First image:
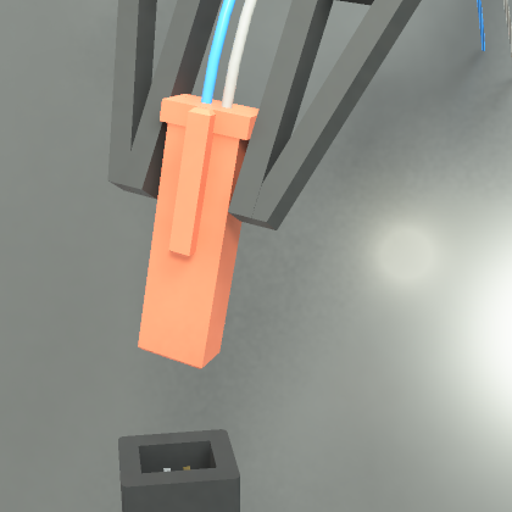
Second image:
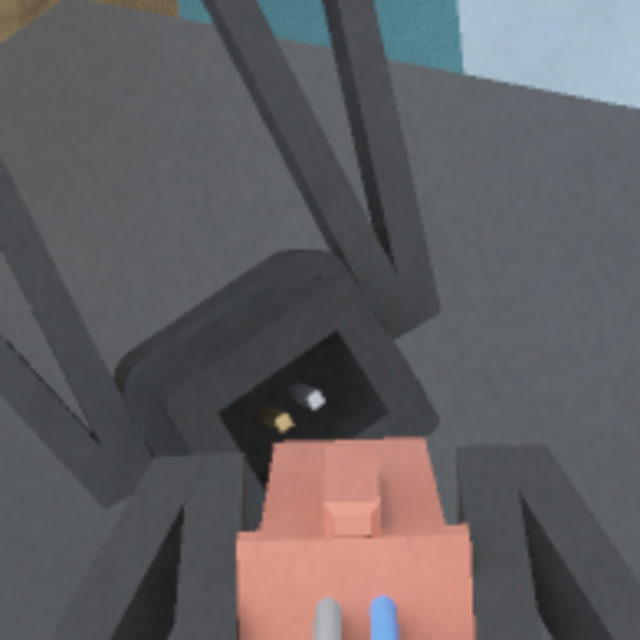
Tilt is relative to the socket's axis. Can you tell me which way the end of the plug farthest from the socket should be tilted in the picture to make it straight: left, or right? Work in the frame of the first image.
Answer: Left
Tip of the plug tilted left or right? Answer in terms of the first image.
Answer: Left
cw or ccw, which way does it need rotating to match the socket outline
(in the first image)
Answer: ccw
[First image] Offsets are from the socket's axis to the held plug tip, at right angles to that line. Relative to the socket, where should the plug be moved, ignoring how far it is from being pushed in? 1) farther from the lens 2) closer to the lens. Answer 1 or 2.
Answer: 2
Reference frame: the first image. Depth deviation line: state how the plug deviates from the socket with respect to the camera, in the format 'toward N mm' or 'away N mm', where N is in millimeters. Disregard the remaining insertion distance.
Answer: away 2.9 mm
